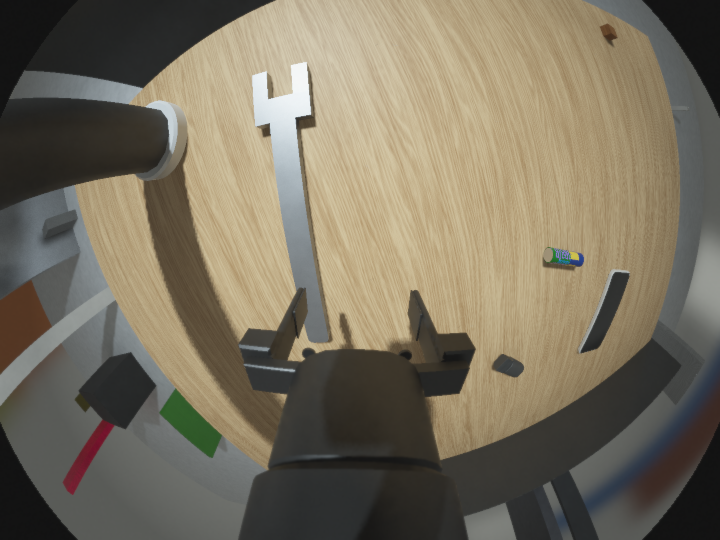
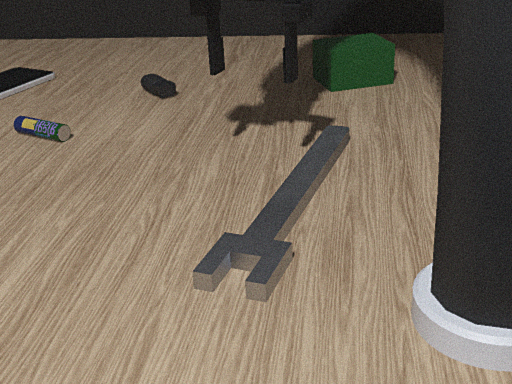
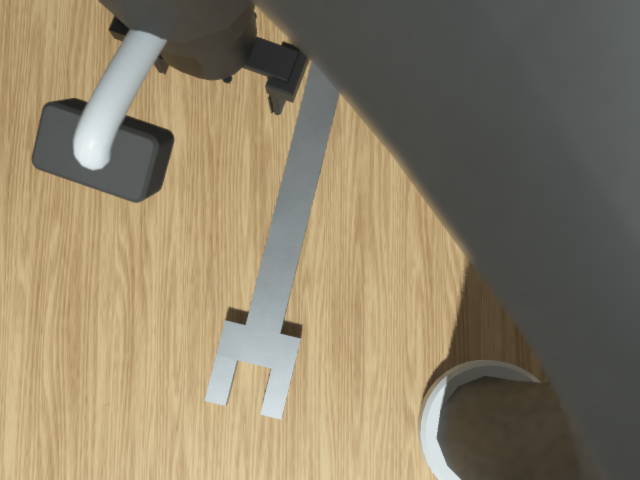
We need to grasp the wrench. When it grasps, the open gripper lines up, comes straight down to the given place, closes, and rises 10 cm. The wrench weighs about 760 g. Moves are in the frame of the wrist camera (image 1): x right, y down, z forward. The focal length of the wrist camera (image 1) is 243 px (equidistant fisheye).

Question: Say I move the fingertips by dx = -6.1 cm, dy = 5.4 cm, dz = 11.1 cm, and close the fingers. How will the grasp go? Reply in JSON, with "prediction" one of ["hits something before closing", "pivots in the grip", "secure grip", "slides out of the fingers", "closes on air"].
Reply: {"prediction": "pivots in the grip"}

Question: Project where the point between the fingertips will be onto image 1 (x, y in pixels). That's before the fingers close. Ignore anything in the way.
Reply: [304, 335]

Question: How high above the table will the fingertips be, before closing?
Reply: 0.3 cm
